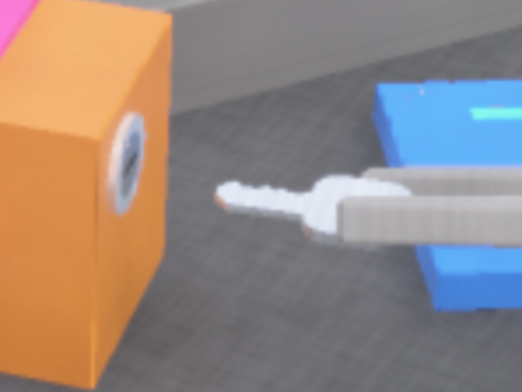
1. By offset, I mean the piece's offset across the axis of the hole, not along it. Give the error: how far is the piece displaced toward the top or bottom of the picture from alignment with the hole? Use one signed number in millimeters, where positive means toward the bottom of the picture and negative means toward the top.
+2.8 mm
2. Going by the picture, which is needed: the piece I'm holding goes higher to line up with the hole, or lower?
higher
